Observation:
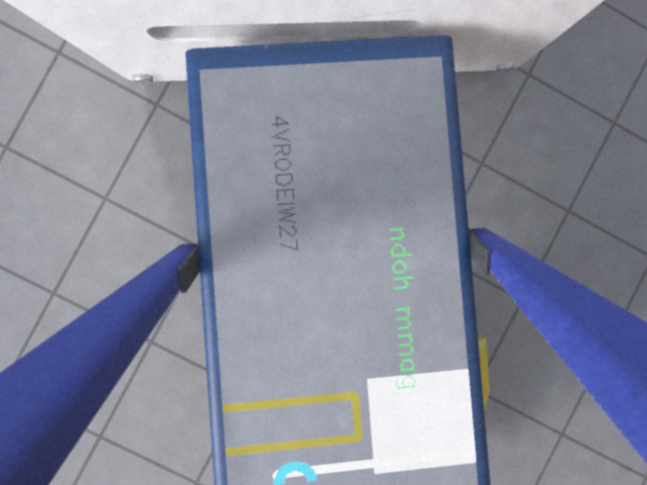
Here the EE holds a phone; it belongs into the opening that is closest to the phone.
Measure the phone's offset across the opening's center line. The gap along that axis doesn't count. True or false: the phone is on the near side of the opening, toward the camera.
True

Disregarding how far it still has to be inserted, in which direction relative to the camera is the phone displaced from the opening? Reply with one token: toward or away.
toward

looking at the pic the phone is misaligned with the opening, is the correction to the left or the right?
to the left

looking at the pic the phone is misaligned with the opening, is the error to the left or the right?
to the right

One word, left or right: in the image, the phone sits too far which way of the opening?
right

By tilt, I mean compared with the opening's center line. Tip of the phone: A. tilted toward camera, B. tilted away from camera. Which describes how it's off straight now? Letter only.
B
